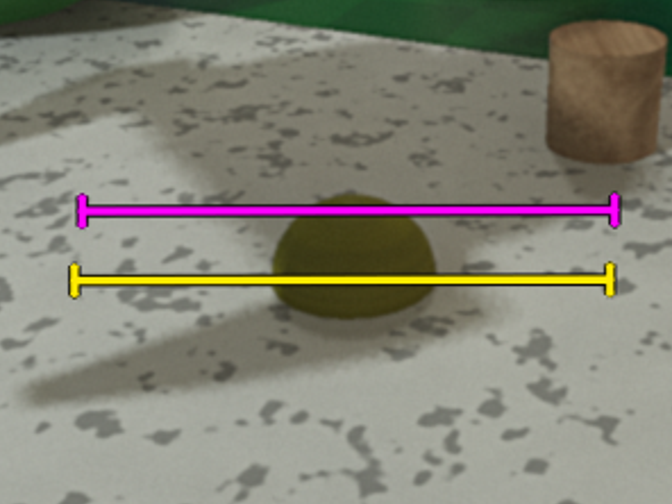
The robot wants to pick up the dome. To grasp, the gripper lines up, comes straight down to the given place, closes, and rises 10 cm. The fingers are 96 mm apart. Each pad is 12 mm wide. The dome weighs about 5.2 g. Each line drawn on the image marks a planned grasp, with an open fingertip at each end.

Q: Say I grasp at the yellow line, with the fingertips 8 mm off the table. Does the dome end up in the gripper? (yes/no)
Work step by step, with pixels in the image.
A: Open fingertips: (74, 280) and (609, 279)
Way in: clear.
The fingers overlap it by 5 mm from their tips.
They meet a corner or a slope.
That's too steep for friction to hold.
Answer: no
